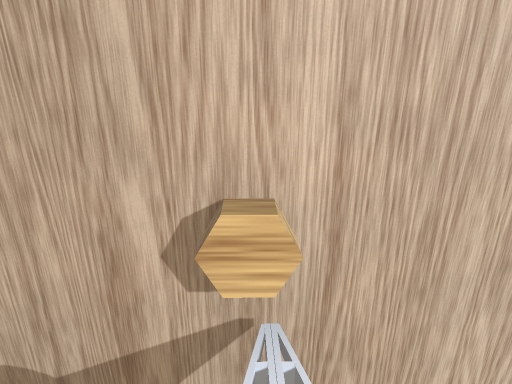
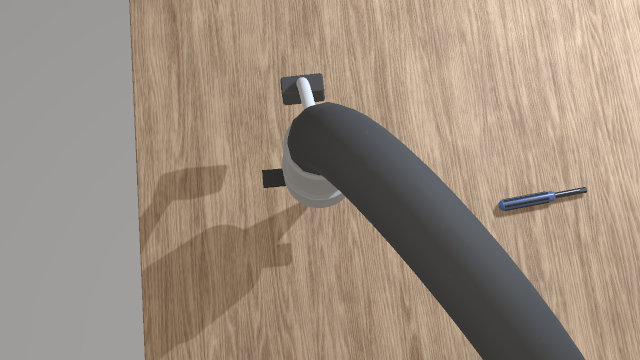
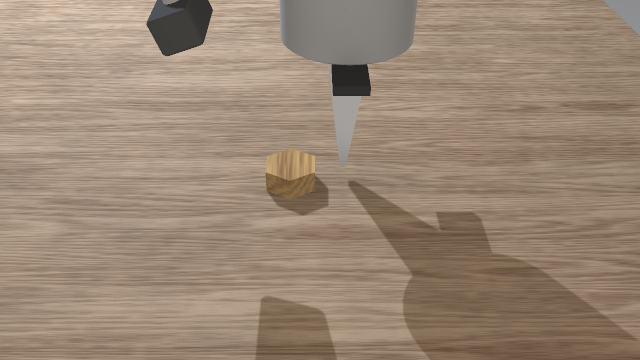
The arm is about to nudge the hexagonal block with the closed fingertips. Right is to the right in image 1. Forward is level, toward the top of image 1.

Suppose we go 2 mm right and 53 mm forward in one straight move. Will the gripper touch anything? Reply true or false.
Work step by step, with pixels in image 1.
Path of the gripper's tip: (270, 327) to (277, 211)
Height above the table: 10 mm to 10 mm
After 18 mm, a finger hits the hexagonal block at (273, 297).
Answer: true
